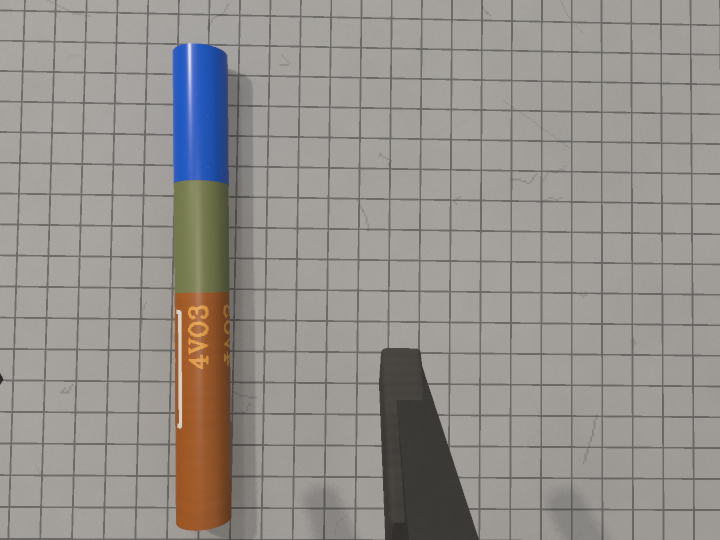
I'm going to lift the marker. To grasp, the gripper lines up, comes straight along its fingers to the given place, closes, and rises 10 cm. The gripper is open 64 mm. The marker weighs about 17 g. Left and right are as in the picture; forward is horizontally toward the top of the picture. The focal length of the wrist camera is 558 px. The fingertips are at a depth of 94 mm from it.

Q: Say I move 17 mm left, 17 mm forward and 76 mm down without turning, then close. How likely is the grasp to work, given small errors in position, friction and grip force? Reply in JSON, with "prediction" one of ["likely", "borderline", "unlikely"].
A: {"prediction": "likely"}

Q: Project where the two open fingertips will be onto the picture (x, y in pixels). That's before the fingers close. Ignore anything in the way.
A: (98, 271) and (309, 274)

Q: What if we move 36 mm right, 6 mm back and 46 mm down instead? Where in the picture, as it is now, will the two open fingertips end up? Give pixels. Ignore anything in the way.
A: (257, 361) and (511, 364)

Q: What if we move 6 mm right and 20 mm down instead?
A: (88, 347) and (402, 351)

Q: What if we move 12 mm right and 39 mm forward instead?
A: (69, 131) and (446, 139)

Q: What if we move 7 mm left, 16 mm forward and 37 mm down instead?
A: (66, 272) and (341, 277)

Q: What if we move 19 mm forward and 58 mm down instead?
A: (132, 261) and (368, 265)

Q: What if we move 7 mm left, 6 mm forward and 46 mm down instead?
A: (85, 314) and (342, 318)

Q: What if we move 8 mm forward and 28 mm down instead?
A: (77, 308) and (372, 312)
